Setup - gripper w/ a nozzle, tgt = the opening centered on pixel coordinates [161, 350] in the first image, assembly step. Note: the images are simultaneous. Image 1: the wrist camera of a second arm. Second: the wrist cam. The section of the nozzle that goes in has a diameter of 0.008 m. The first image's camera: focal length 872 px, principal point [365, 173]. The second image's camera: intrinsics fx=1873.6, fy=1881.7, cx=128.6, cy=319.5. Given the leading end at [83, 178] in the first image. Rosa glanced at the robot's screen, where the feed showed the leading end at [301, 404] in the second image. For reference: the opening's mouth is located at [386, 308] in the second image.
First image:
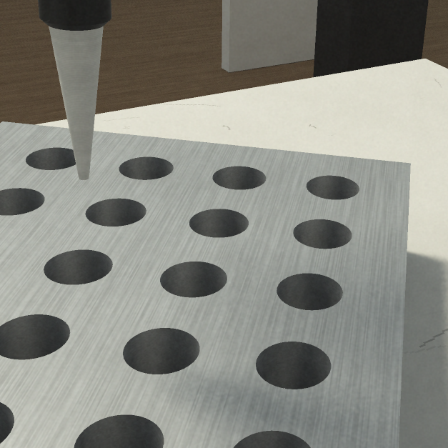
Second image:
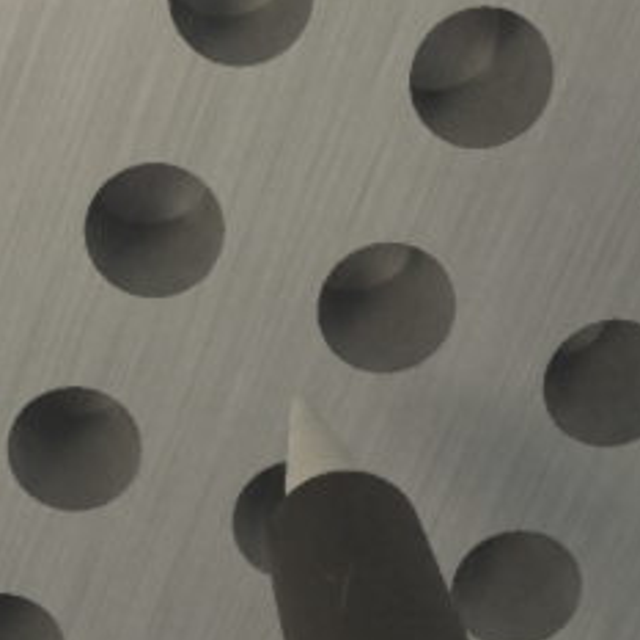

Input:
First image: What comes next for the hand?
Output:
Shift the nozzle 12 mm right and 3 mm toward the camera. Then slide it straight in.
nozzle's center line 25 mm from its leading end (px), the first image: [76, 29]
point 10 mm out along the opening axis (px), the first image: [160, 304]
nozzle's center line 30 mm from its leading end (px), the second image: [350, 563]
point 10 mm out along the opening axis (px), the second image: [401, 343]
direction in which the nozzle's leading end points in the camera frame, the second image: [-0.02, -0.30, 0.95]
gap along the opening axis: 34 mm
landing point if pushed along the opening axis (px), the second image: [268, 274]
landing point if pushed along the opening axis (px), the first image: [94, 344]
